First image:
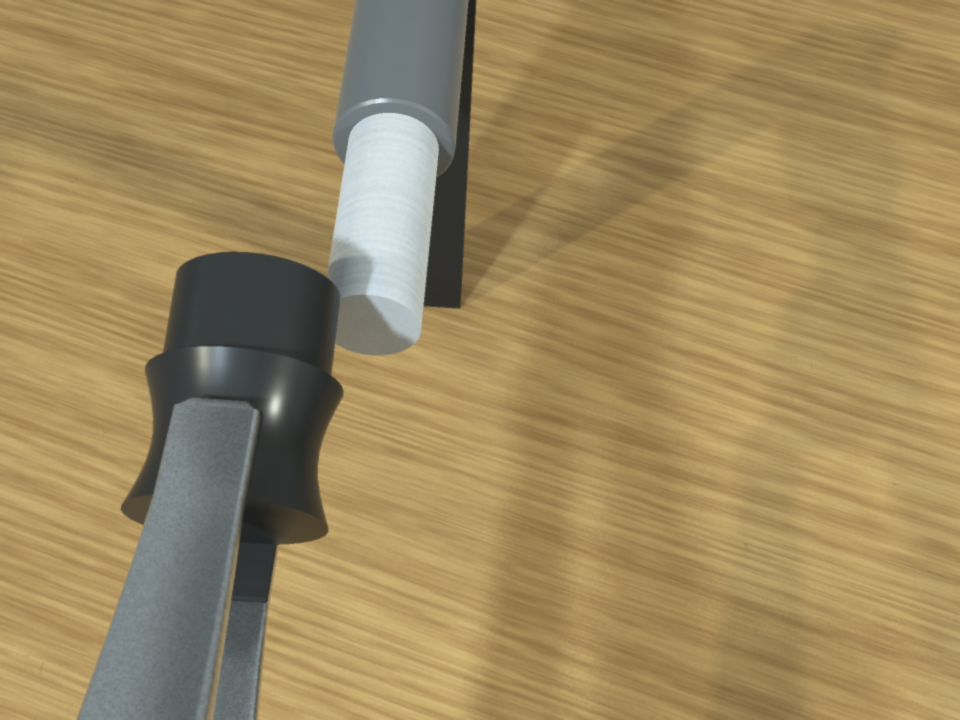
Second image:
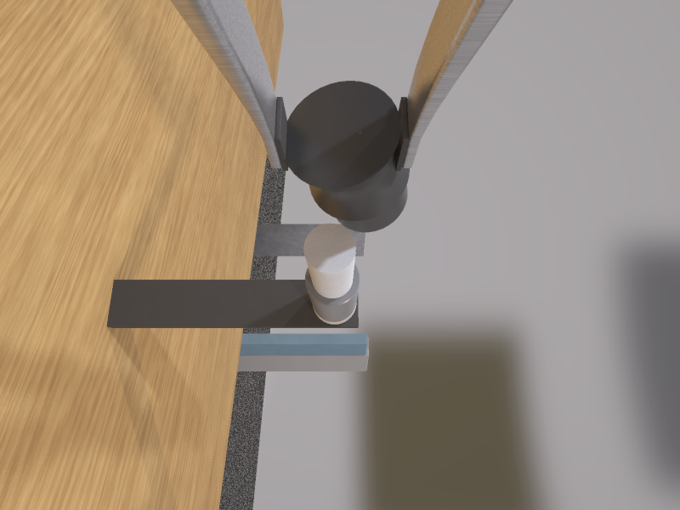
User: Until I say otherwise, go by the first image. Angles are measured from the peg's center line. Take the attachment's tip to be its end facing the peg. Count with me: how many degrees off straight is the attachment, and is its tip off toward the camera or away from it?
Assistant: 14 degrees, toward the camera.
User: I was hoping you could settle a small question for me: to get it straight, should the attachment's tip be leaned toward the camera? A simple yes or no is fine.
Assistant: No
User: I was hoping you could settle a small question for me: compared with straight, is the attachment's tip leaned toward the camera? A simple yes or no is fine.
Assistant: Yes
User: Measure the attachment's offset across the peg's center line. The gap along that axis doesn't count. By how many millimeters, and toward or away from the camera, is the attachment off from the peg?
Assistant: 11 mm toward the camera.
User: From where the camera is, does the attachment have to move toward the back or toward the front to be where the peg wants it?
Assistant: back
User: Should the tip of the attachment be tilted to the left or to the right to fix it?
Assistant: The tip should be tilted to the right.
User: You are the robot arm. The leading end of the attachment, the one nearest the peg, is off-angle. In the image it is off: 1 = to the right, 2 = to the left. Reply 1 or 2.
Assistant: 2
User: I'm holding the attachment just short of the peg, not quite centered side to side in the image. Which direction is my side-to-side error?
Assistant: Leftward.
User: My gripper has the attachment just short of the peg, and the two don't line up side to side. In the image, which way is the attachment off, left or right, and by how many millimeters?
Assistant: Left, 22 mm
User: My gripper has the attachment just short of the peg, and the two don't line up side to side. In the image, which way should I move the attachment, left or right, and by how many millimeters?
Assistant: Right, 22 mm
